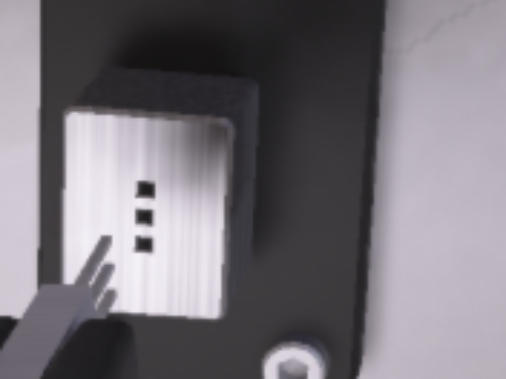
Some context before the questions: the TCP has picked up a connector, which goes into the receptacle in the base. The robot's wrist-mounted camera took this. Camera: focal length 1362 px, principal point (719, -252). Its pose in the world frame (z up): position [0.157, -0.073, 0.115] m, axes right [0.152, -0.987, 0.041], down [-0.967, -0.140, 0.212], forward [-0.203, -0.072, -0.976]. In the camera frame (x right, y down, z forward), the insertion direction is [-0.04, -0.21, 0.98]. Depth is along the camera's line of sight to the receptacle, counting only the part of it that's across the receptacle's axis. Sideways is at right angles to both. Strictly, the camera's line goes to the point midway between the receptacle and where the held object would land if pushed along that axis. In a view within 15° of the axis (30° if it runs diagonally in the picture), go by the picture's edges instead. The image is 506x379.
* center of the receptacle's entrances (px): (144, 217)
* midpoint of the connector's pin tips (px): (109, 266)
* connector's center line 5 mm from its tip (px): (83, 313)
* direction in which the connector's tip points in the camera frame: [-0.03, -0.34, 0.94]
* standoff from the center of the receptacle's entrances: 7.4 mm
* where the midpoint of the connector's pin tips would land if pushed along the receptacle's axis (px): (144, 214)
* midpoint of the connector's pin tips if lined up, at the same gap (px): (109, 269)
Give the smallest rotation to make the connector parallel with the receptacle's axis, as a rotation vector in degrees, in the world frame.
[0, 8, 0]
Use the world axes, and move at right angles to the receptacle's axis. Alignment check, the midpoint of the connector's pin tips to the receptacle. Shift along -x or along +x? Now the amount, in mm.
0.2 mm -x
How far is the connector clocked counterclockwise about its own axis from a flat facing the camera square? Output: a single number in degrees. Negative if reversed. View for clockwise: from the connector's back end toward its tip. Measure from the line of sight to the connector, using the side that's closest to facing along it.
27
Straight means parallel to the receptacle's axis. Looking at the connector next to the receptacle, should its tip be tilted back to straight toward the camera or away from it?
Its tip should be tilted back away from the camera.
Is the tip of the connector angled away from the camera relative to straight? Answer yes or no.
no
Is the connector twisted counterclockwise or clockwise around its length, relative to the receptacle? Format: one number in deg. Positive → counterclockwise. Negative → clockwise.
3
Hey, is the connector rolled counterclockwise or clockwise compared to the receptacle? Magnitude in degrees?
3 deg counterclockwise
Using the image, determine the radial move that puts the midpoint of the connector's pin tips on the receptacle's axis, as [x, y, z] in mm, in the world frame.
[-0.2, 0.0, 0.0]
